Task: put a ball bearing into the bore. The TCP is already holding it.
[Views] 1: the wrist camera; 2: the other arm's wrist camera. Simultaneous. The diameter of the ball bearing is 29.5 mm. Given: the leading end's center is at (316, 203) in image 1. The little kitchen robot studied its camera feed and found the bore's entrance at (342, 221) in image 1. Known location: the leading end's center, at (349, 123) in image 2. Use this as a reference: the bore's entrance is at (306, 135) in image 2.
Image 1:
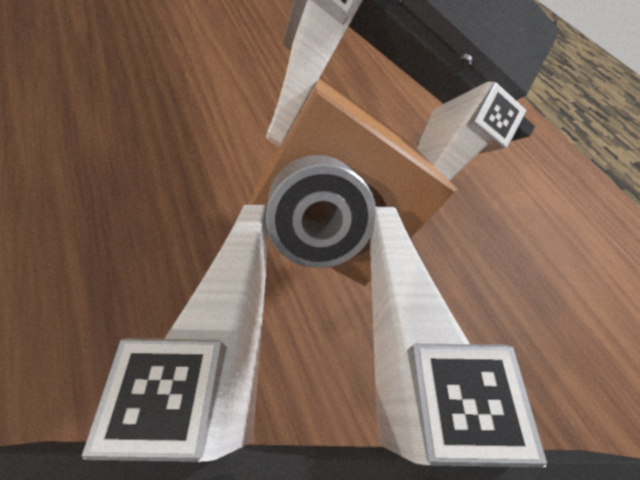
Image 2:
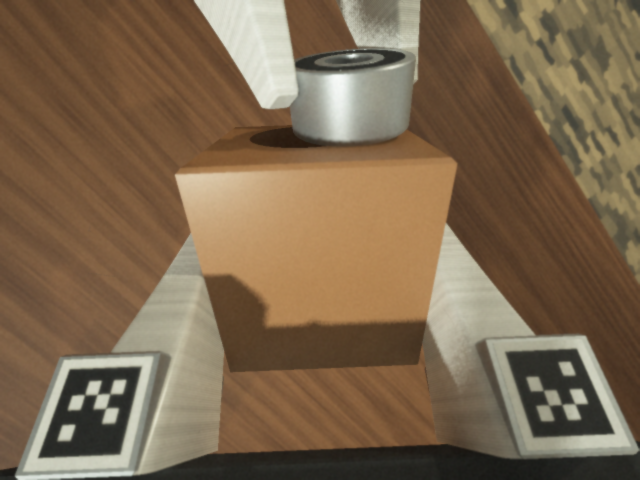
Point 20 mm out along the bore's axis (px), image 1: (347, 255)
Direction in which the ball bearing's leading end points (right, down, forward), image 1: [-0.13, -0.42, 0.90]
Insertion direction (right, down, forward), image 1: [0.01, -0.53, 0.85]
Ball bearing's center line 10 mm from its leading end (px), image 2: (349, 80)
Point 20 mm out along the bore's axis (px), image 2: (301, 46)
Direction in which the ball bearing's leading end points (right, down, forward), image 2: [0.08, 0.77, 0.63]
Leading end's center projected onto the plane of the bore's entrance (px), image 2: (349, 134)
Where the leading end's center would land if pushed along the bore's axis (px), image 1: (316, 200)
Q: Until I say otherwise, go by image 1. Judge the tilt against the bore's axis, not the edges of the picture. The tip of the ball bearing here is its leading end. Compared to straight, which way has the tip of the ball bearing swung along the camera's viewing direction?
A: Away from the camera
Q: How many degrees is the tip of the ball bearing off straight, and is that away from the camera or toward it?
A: 6°, away from the camera
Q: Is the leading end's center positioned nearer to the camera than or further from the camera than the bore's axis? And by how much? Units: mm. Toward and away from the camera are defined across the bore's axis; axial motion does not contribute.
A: 8 mm nearer
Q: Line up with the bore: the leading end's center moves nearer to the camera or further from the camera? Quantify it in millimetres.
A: 8 mm further
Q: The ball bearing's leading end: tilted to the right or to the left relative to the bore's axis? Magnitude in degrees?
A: 8° left
